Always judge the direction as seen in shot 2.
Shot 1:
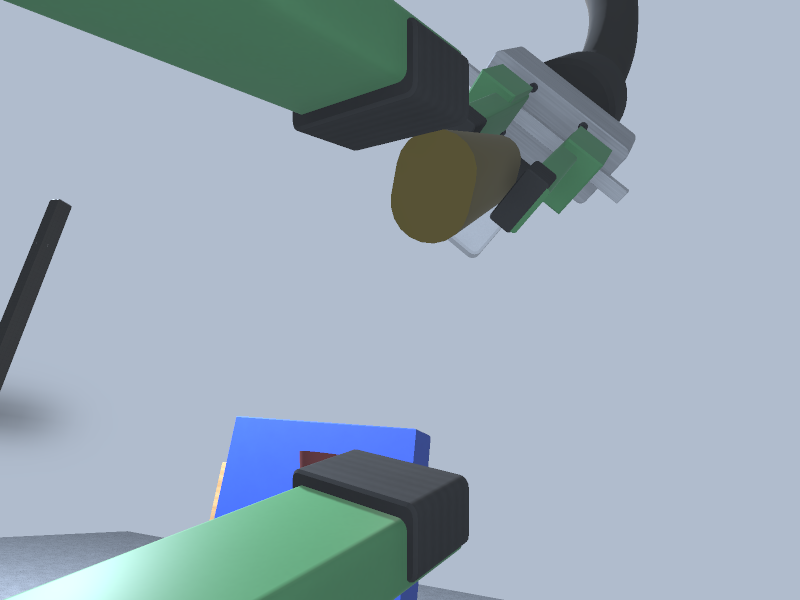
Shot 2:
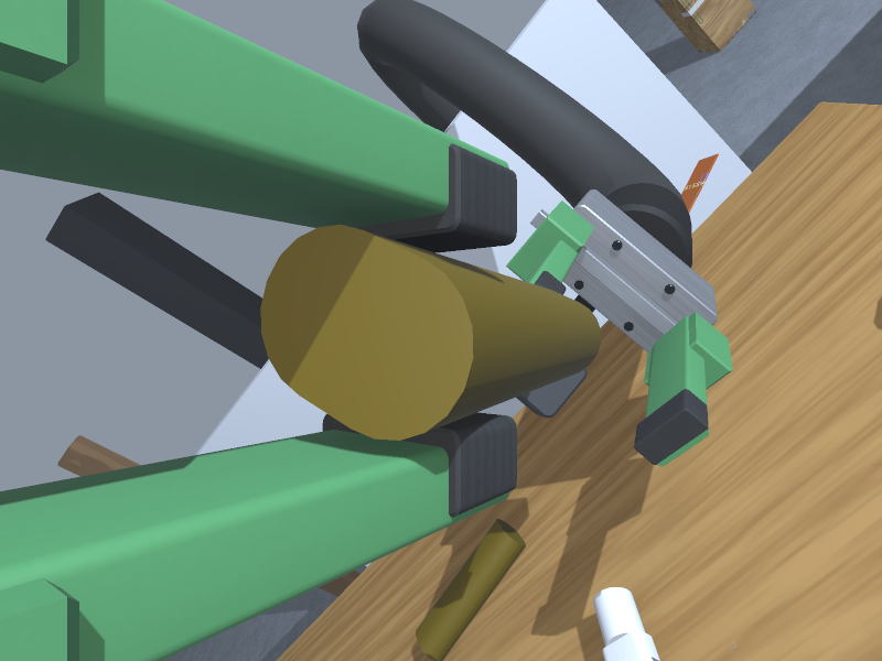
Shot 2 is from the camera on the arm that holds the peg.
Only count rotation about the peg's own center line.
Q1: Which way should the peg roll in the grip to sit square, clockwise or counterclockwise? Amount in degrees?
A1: 25.5° counterclockwise
